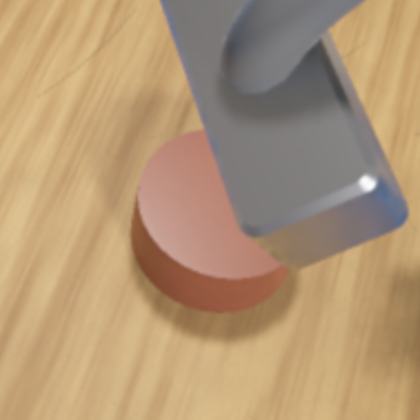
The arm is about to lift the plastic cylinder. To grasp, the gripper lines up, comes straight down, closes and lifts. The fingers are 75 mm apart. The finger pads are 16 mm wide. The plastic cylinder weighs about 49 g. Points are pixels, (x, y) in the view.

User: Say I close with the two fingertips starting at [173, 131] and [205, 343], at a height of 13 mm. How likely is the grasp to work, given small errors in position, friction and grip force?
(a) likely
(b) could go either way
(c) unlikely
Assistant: a
